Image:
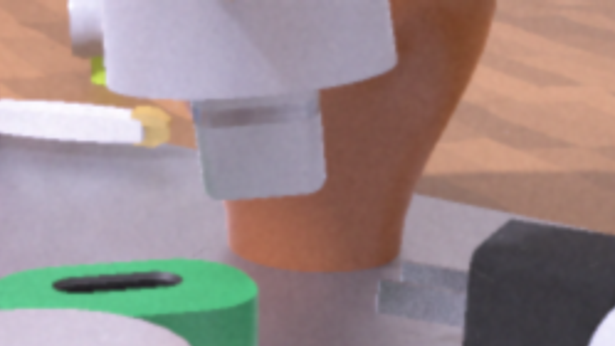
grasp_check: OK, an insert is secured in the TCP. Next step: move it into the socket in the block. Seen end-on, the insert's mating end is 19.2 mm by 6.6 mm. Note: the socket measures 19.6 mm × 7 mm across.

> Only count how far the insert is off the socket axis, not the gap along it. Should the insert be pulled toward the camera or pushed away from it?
pushed
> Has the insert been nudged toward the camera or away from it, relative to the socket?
Toward it
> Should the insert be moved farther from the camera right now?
Yes
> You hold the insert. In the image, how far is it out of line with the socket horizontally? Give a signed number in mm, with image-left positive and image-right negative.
-23.5 mm
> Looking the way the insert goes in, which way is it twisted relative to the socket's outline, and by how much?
Clockwise, 18°
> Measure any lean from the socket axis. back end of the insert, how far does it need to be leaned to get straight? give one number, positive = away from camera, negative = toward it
+14°
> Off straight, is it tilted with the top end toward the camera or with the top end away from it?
Top toward
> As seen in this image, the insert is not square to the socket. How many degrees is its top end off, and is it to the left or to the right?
7 degrees, to the left
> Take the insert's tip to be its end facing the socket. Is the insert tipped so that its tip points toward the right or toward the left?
Its tip points toward the right.
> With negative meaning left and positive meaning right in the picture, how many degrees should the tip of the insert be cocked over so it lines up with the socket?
-7°
